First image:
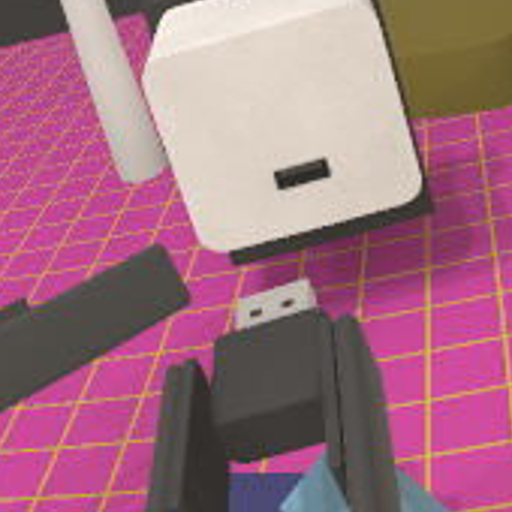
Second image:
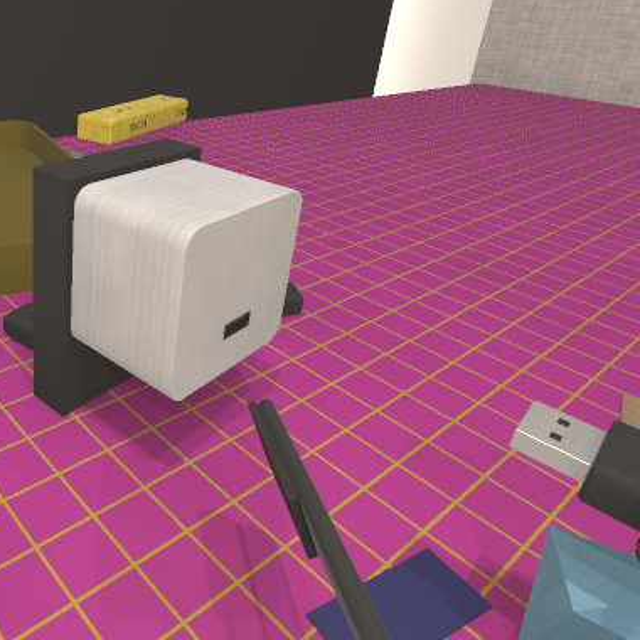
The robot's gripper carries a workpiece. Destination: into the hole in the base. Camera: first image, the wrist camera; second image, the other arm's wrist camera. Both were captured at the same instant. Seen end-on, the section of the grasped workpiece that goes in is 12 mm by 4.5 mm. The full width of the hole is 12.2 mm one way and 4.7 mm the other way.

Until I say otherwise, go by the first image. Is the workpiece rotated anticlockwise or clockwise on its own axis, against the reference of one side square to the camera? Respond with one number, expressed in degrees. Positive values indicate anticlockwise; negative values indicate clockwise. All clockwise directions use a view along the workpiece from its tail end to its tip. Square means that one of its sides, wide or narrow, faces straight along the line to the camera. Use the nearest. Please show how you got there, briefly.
Across its tip, its midline runs from (241, 309) to (312, 288)
Square to the camera, that would run from (239, 299) to (314, 298)
So it's rolled about 20° anticlockwise
Answer: 20
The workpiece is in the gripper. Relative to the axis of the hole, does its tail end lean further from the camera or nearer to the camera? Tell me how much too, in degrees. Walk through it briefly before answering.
Tip at (276, 299)
30 mm back along its center line: (277, 420)
If it were straight, that would be at (279, 415)
The difference has a component of 4.3 px further from the camera
At about 5.61 px/mm, that's 4.3 / 5.61 = 0.8 mm
Its tail end leans asin(0.8 / 30) = 2° that way, so its tip points nearer to the camera
Answer: 2° further
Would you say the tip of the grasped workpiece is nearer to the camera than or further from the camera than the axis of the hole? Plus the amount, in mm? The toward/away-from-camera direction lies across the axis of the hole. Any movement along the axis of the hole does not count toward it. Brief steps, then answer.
The first image: tip at (276, 299), hole at (302, 174)
The second image: tip at (521, 422), hole at (237, 325)
Let g be the gap along the axis, d the offset away from the first image's camera, and s the offset to the right in the first image
s ≈ -6.0 mm
In the first image it looks 19.8 mm out along the axis: 0.43 g + 0.9 d + 0.03 s = 19.8
In the second image it looks 56.5 mm out along the axis: 0.9 g + 0.15 d + 0.41 s = 56.5
Solving: g = 67.2 mm, d = -9.9 mm
Answer: 9.9 mm nearer
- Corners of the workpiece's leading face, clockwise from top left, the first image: (236, 299), (307, 277), (317, 298), (247, 320)
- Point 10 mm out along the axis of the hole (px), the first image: (303, 194)
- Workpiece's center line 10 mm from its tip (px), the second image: (582, 451)
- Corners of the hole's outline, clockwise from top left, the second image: (225, 325), (250, 310), (248, 324), (223, 340)
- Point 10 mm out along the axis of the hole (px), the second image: (268, 340)
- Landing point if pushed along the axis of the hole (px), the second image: (234, 293)
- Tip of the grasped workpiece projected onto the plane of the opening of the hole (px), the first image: (272, 134)
